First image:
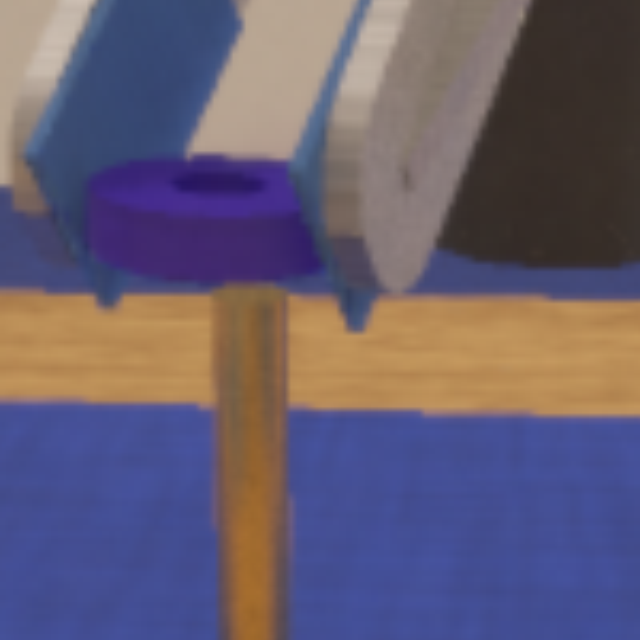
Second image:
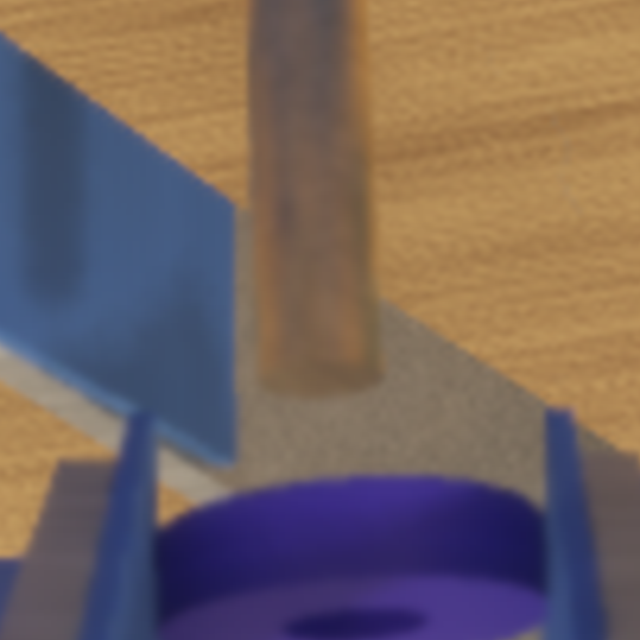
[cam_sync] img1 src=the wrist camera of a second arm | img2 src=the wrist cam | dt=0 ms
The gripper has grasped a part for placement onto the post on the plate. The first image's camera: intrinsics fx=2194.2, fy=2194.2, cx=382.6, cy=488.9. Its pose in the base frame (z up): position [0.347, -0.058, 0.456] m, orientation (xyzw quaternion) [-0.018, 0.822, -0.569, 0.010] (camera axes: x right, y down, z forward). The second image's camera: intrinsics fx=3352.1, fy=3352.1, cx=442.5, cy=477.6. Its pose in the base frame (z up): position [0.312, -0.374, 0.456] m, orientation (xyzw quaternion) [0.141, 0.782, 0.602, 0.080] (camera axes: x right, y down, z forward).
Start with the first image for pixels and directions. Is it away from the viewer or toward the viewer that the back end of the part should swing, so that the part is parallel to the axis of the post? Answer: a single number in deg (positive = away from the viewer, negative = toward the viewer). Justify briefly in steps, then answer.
If it were straight, the part would be seen about 76° from end-on
It's seen about 75° from end-on
Its back end leans 76 - 75 = 1° toward the viewer, so its leading end points away from the viewer
=> 1
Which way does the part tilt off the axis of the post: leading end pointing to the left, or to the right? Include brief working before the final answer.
Leading end at [219, 249]
10 mm back along its center line: [220, 118]
If it were straight, that would be at [216, 118]
The difference has a component of 4.0 px to the right
At about 13.48 px/mm, that's 4.0 / 13.48 = 0.3 mm
Its back end leans asin(0.3 / 10) = 2° that way, so its leading end points to the left
=> left
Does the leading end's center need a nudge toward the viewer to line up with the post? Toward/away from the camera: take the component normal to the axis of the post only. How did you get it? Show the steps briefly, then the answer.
The first image: leading end at [219, 249], post at [248, 293]
The second image: leading end at [347, 527], post at [319, 379]
Let g be the gap along the axis, d the offset away from the first image's camera, and s the offset to the right in the first image
s ≈ -2.3 mm
In the first image it looks 3.4 mm out along the axis: 0.96 g + 0.27 d = 3.4
In the second image it looks 7.5 mm out along the axis: 0.96 g - 0.26 d - 0.13 s = 7.5
Solving: g = 5.6 mm, d = -7.2 mm
=> no
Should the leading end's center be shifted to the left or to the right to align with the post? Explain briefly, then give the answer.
Leading end at [219, 249], post at [248, 293]
Gap along the axis ≈ 5.5 mm
Pushed straight on, it lands at [220, 319]
Its miss has a component of 28.8 px to the left
Scale that way ≈ 12.78 px/mm
Offset = 28.8 / 12.78 = 2.3 mm
=> right
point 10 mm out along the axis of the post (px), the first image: [246, 170]
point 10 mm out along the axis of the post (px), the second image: [327, 580]
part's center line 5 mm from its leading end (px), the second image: [354, 624]
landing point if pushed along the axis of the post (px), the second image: [343, 421]
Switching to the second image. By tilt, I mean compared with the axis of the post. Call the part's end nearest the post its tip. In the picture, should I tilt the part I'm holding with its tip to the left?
No
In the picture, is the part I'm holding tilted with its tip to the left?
Yes
